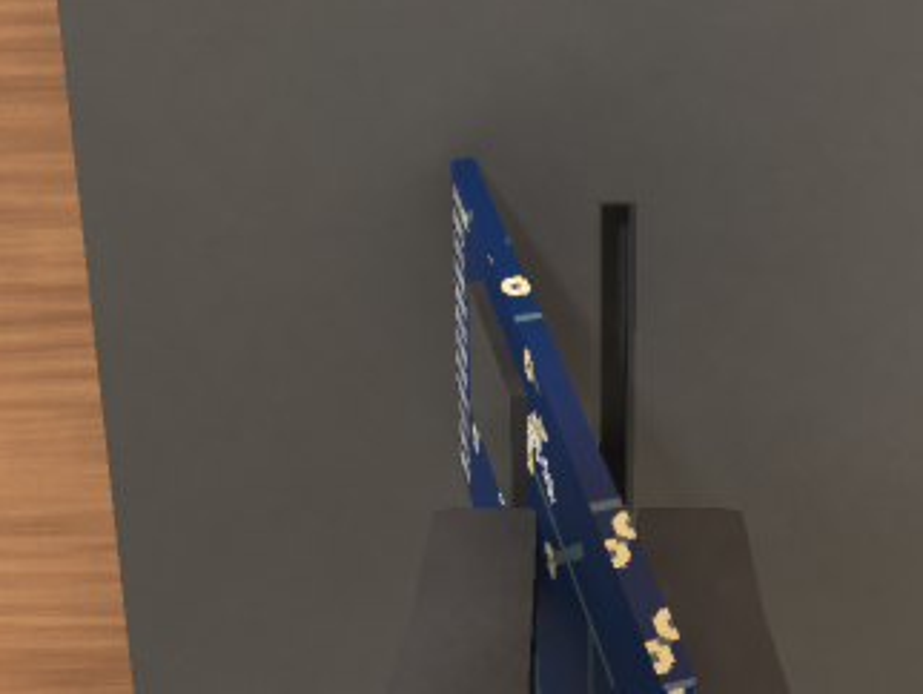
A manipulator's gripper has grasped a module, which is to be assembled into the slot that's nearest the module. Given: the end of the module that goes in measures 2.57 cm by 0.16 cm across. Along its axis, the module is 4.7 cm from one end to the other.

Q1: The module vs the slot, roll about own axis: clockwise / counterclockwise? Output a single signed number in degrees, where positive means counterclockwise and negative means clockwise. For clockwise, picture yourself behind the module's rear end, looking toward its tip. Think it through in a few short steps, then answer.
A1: Across its tip, its midline runs from x=455, y=315 to x=476, y=312
Matched to the slot, that would run from x=455, y=315 to x=476, y=312
So it's rolled about 0°
Answer: 0
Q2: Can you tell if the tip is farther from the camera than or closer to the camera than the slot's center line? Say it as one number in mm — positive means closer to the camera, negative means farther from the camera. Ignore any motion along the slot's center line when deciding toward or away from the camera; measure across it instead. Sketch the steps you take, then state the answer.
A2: Tip at x=466, y=313, slot at x=613, y=364
Gap along the axis ≈ 0.5 mm
Pushed straight in, it lands at x=466, y=309
Its miss has a component of 48.6 px closer to the camera
Scale that way ≈ 11.69 px/mm
Offset = 48.6 / 11.69 = 4.2 mm
Answer: 4.2
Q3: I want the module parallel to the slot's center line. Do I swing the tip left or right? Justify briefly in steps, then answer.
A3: Tip at x=466, y=313
30 mm back along its center line: x=578, y=628
If it were straight, that would be at x=426, y=639
The difference has a component of 150.4 px right
At about 18.17 px/mm, that's 150.4 / 18.17 = 8.3 mm
Its rear end leans asin(8.3 / 30) = 16° that way, so its tip points left
Answer: right
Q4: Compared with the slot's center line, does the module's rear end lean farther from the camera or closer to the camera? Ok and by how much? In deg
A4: 0 degrees
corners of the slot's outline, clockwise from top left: x=600, y=208, x=628, y=208, x=626, y=510, x=599, y=510
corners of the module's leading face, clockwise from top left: x=450, y=159, x=473, y=155, x=480, y=457, x=459, y=461
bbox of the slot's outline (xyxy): [599, 208, 628, 510]
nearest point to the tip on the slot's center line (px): x=613, y=368
